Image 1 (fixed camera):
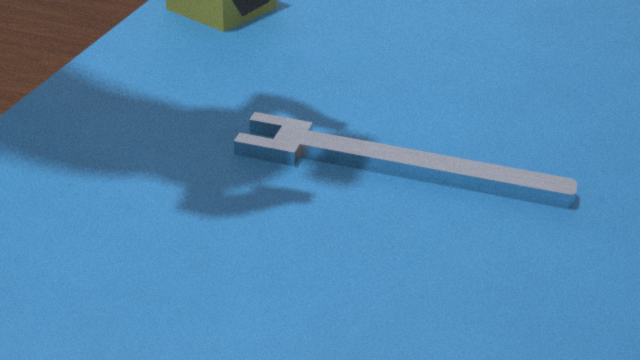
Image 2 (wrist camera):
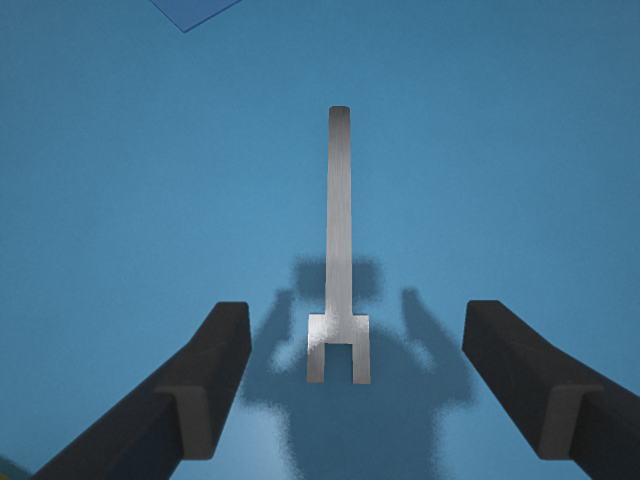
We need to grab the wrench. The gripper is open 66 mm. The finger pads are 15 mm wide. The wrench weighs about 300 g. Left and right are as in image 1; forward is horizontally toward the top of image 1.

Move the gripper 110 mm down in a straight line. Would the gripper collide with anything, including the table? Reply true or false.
true
